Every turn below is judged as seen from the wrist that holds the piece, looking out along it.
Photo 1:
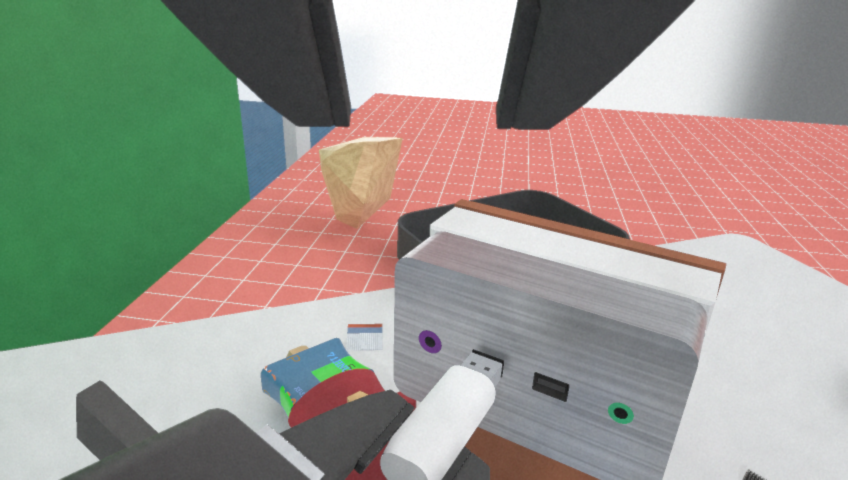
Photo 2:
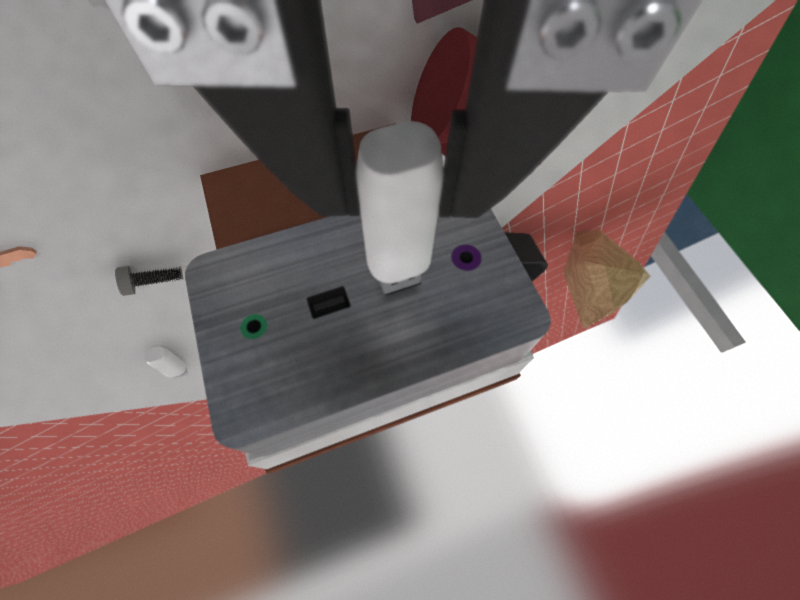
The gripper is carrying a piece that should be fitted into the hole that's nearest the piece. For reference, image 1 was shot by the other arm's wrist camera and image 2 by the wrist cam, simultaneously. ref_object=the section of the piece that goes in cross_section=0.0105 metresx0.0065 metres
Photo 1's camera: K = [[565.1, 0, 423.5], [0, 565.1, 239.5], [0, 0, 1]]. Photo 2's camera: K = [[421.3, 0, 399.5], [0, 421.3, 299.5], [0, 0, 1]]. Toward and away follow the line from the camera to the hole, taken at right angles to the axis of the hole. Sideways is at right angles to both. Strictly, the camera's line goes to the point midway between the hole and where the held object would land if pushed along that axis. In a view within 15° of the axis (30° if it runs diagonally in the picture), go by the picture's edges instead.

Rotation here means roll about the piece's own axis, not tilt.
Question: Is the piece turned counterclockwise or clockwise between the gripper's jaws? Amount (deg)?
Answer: counterclockwise, 21°
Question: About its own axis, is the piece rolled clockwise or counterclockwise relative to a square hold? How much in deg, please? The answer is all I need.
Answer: counterclockwise, 21°
